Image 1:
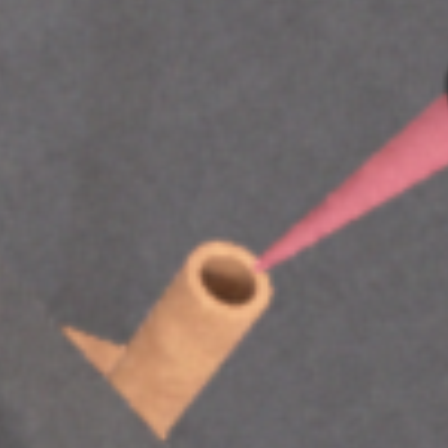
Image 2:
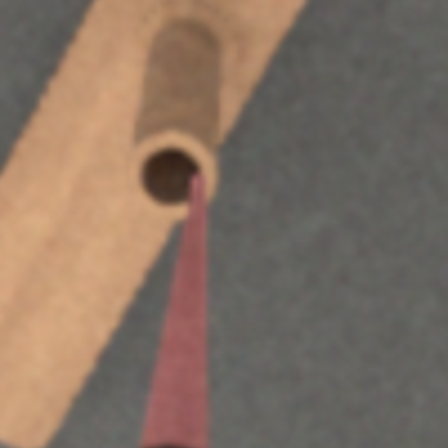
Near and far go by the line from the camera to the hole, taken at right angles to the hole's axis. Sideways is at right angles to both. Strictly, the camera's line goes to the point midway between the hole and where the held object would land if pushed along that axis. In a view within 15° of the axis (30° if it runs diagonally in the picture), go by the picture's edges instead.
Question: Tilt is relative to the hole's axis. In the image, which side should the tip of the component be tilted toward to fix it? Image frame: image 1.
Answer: Right

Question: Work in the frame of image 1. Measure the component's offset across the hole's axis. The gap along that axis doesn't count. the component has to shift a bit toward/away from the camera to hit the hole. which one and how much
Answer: toward, 2.6 mm

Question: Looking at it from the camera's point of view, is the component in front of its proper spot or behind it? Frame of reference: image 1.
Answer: behind

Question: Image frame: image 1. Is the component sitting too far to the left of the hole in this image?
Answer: No

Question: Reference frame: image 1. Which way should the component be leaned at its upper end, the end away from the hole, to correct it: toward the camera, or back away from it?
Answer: Back away from it
